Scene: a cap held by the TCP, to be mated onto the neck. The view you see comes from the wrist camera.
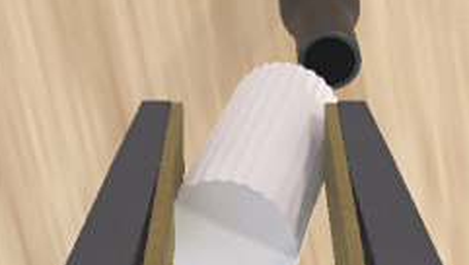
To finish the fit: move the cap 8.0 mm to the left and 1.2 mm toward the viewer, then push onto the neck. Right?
No. That move goes the wrong way. Tilt the cap's rear end 15° to the right, pivoting on its leading end. Move the cap 8.0 mm to the right and 1.2 mm toward the viewer. Then guide it straight on.
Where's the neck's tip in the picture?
(329, 61)
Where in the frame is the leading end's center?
(286, 112)
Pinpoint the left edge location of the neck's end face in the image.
(297, 65)
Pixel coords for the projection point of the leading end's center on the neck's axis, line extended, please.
(336, 100)
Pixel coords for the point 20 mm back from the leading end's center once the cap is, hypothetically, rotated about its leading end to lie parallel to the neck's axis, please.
(292, 190)
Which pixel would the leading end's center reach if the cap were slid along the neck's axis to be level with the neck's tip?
(283, 73)
